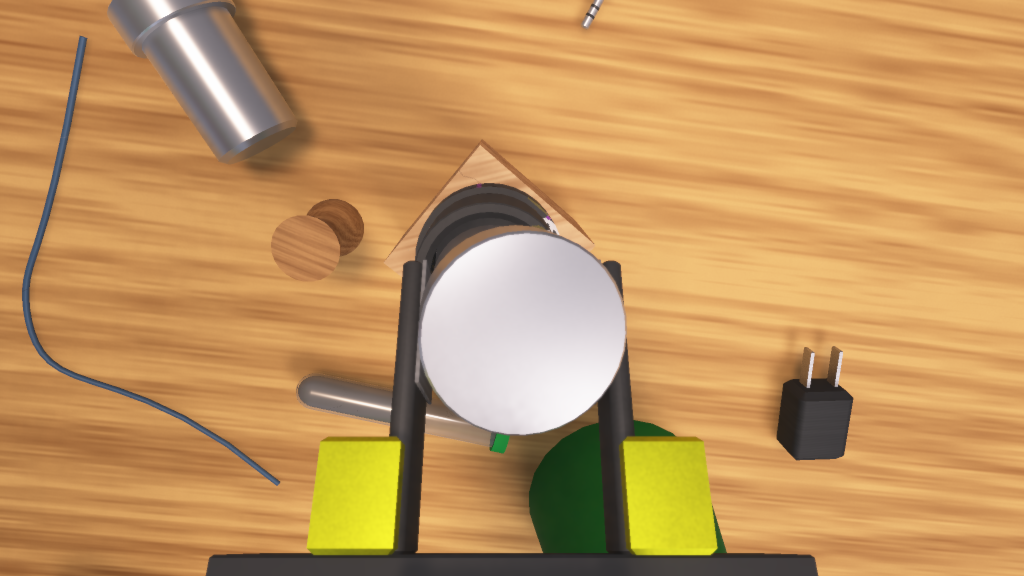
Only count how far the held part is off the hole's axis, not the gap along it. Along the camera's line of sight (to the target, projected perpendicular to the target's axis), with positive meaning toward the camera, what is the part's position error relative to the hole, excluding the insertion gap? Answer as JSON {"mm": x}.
{"mm": 1.4}

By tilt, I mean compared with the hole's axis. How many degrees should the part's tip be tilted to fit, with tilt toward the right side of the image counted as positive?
6°

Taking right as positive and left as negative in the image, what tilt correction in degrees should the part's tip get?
6°

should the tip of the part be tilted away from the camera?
no

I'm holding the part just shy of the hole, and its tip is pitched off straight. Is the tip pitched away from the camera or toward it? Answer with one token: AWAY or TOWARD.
AWAY

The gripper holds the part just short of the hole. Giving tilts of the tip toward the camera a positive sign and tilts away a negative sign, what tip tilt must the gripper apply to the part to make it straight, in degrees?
+6°
